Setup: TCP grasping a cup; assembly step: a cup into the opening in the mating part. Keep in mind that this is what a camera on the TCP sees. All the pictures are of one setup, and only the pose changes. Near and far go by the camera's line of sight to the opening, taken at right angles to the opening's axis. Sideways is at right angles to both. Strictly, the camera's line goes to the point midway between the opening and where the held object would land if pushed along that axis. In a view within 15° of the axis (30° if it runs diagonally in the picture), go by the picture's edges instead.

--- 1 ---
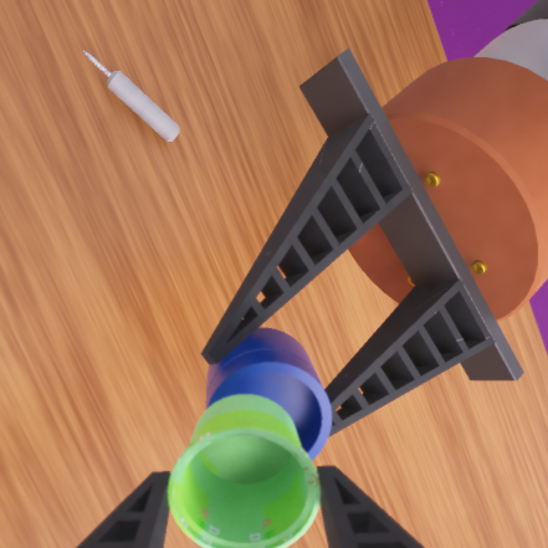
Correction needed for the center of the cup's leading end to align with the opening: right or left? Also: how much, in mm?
6.8 mm right
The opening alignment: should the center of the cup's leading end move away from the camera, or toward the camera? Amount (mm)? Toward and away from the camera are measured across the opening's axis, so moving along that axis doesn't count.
1.0 mm away
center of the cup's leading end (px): x=245, y=441
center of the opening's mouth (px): x=268, y=422
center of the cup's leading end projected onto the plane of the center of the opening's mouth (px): x=243, y=422

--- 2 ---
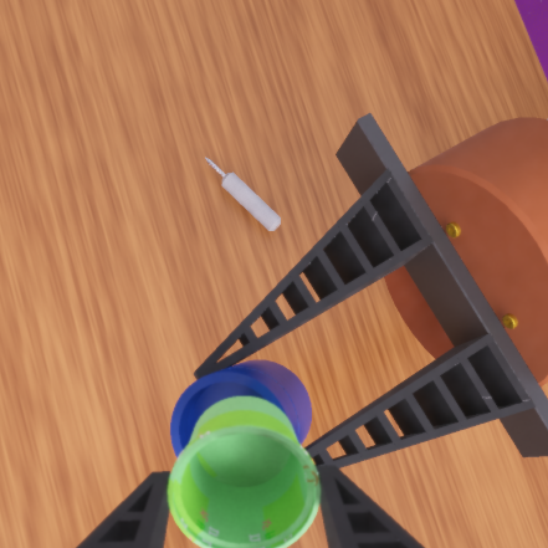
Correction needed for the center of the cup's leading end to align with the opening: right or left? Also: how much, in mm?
7.3 mm left
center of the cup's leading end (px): x=243, y=443
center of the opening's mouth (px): x=228, y=434
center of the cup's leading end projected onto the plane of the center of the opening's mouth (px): x=254, y=434

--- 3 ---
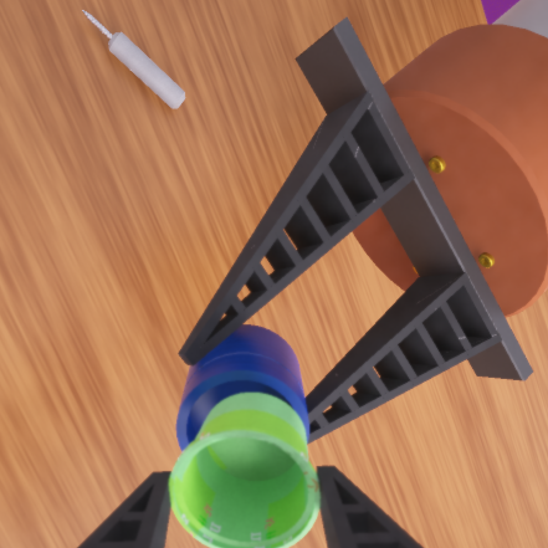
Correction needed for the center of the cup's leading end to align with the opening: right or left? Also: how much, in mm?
2.9 mm left
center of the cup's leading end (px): x=254, y=439
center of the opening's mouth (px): x=242, y=431
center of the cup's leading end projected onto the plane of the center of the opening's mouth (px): x=254, y=431

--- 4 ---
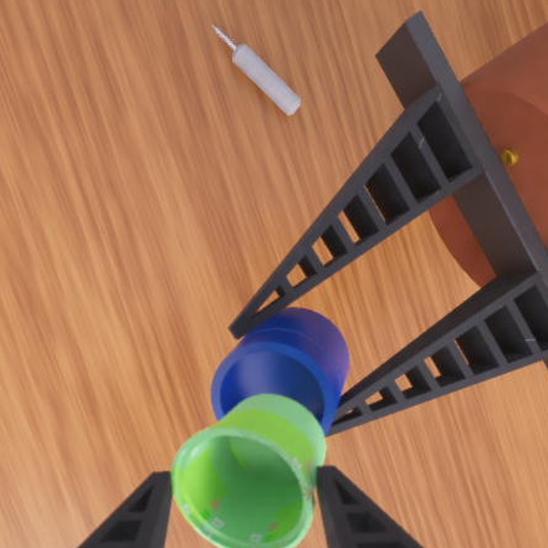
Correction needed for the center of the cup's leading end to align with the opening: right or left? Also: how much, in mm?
5.7 mm left
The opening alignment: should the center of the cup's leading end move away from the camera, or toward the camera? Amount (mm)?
1.8 mm toward
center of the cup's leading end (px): x=274, y=441
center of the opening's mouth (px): x=270, y=402
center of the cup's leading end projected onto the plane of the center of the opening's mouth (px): x=286, y=417

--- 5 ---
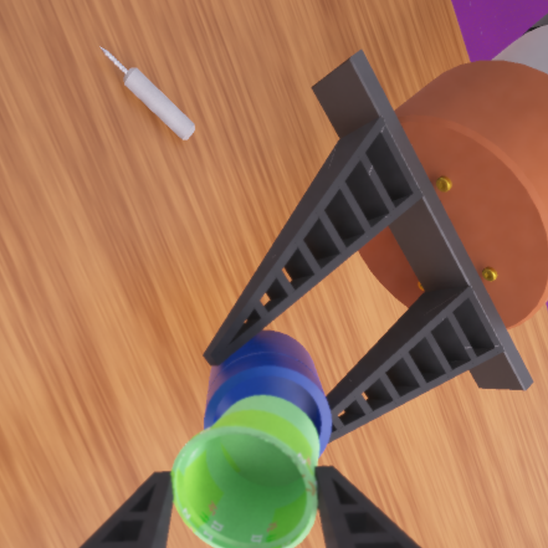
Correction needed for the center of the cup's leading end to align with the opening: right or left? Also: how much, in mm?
0.4 mm right
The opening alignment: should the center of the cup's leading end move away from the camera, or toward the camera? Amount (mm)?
0.4 mm away
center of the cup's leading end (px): x=267, y=443
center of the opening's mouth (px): x=267, y=426
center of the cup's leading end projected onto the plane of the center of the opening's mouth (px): x=265, y=425
